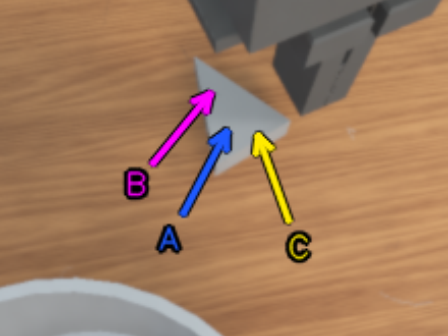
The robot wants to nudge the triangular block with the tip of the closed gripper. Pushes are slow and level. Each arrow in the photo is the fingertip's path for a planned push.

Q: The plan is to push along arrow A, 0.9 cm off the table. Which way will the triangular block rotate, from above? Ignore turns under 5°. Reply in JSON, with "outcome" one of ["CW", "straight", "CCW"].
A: {"outcome": "CCW"}
